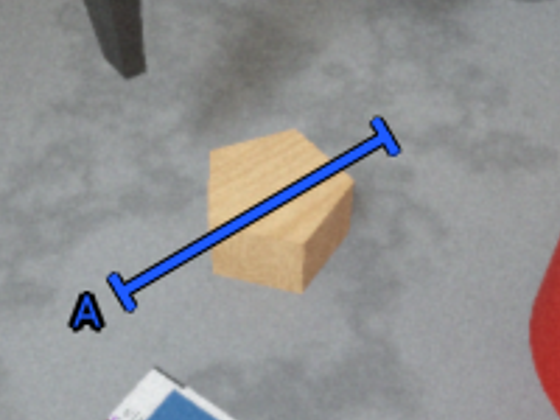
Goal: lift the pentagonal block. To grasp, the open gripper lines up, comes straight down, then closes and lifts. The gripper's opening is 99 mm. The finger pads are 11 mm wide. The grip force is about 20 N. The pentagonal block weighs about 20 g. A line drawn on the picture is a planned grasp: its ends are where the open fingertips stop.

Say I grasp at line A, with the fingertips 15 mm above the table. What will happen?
It's held firmly, and lifts cleanly.
